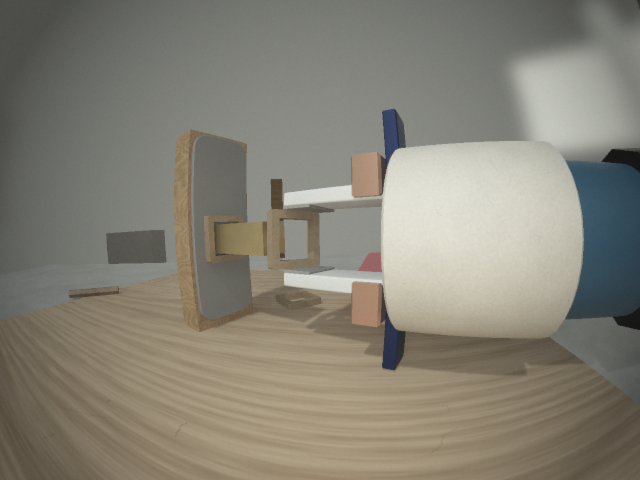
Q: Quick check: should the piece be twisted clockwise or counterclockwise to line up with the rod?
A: counterclockwise

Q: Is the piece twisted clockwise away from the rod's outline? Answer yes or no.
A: Yes

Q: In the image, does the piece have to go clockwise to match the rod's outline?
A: No.

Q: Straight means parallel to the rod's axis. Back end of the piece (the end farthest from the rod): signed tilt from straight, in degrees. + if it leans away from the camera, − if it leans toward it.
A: -19°

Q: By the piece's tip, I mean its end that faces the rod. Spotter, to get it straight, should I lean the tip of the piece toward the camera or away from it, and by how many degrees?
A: Toward the camera, 19°

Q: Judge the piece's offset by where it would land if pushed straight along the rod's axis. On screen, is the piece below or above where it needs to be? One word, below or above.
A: below

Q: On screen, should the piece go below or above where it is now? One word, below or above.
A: above

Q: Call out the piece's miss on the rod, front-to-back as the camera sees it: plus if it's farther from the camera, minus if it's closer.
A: +2.9 mm
